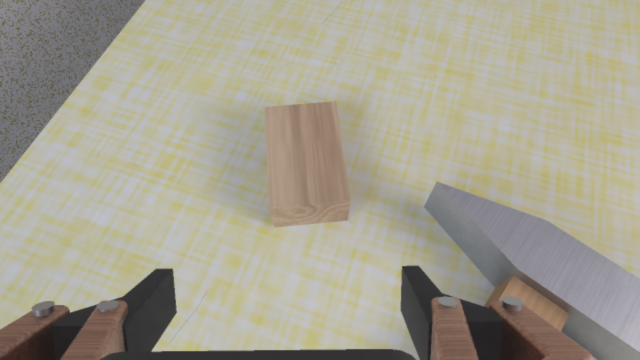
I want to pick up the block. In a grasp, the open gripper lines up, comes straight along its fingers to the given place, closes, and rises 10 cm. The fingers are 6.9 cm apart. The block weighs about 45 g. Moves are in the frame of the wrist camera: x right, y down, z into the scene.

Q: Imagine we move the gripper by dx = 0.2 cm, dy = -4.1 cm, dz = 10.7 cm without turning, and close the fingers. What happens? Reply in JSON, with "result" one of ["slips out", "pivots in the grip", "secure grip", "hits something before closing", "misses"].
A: {"result": "secure grip"}
